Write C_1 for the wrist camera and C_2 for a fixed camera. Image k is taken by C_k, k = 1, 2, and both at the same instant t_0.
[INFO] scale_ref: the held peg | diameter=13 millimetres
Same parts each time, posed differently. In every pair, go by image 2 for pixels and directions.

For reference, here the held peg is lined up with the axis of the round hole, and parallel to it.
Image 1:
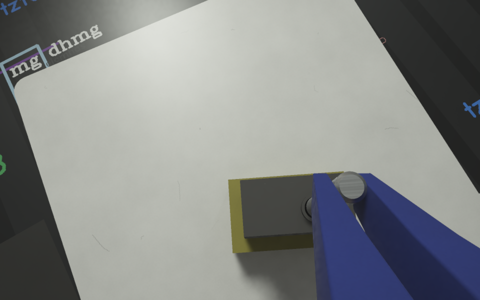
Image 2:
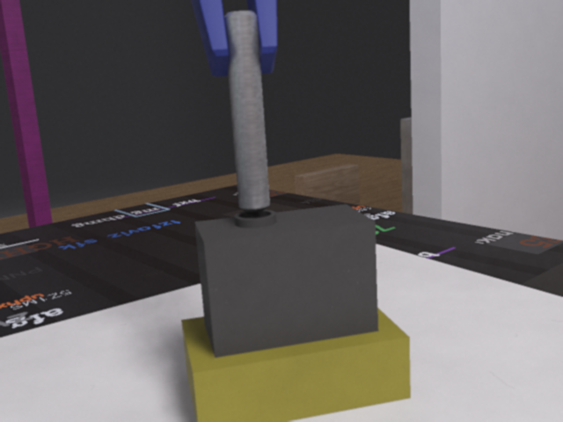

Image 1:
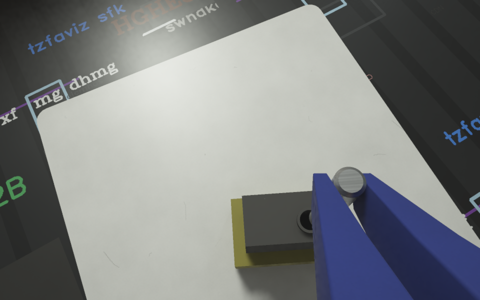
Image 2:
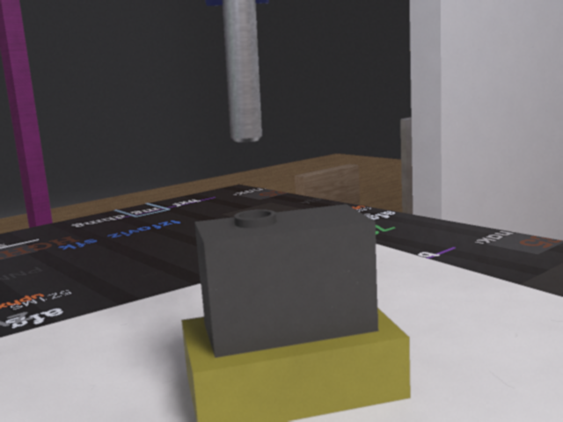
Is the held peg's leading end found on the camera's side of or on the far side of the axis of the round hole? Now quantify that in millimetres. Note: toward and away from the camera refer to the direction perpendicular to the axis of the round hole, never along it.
4.6 mm to the far side
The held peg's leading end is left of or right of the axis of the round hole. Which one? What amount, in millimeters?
1.3 mm left

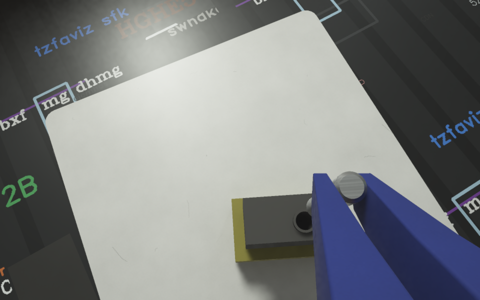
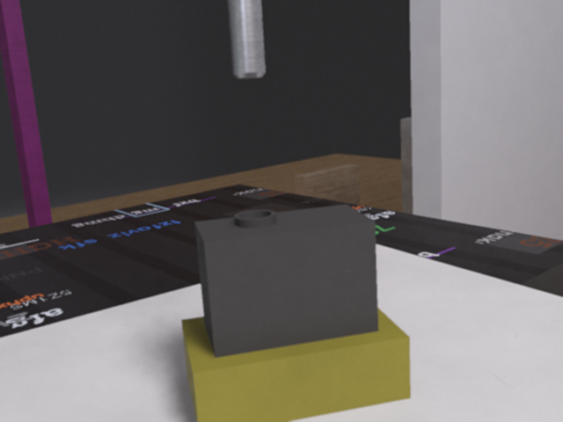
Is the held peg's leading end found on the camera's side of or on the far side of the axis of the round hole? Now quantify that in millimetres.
0.2 mm to the far side
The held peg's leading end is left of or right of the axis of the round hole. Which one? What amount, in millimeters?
1.9 mm right

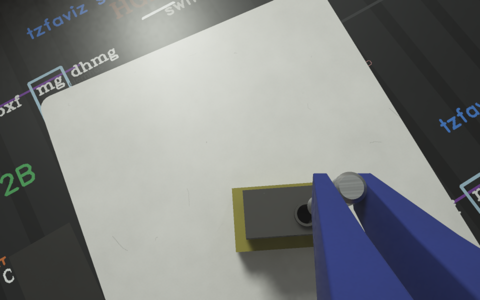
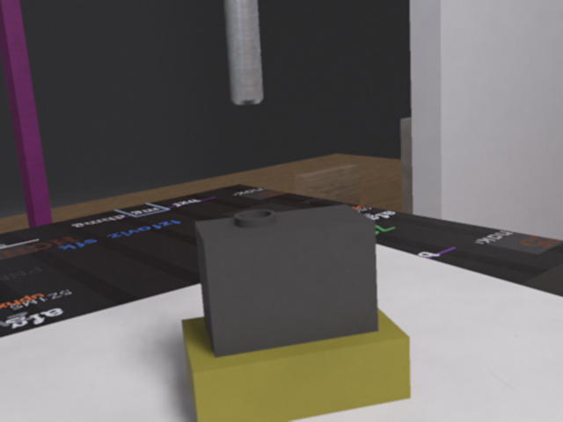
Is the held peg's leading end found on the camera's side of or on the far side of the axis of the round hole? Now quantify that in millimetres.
0.4 mm to the camera's side
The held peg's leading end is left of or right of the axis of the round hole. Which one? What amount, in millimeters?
0.2 mm right

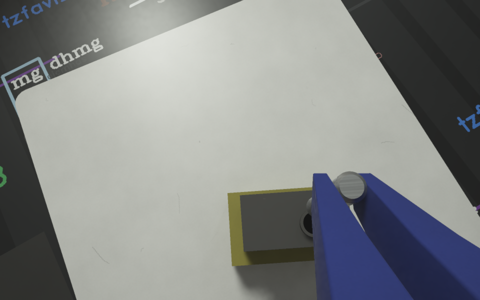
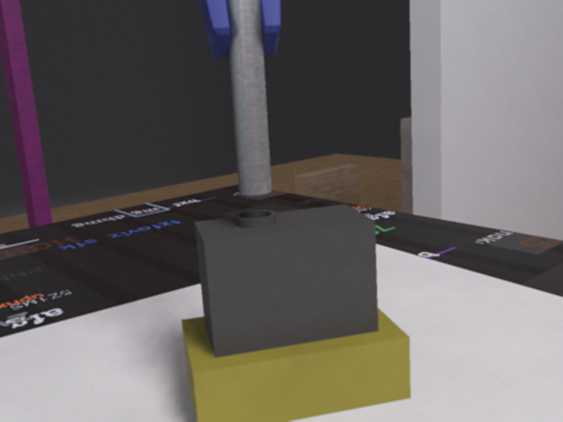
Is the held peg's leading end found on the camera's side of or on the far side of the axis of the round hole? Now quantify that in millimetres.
8.5 mm to the camera's side
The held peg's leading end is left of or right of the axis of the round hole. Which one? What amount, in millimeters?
0.8 mm right

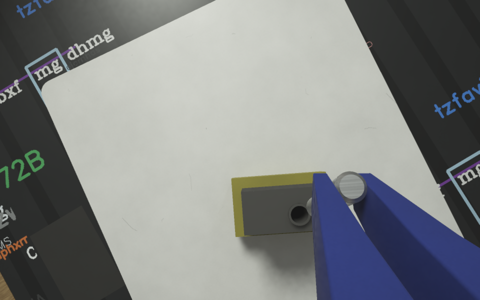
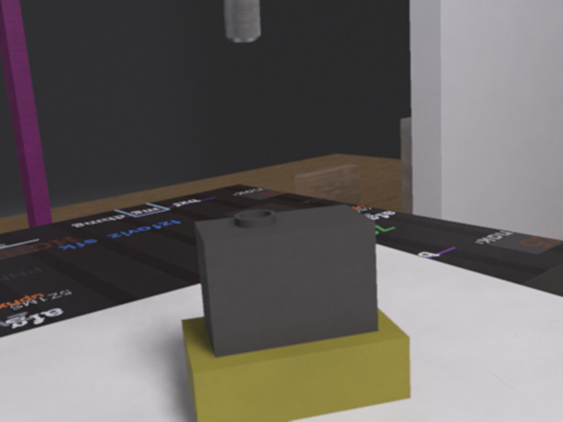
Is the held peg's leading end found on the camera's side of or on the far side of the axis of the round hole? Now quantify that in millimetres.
13.7 mm to the camera's side
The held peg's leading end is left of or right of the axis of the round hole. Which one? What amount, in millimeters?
0.5 mm right
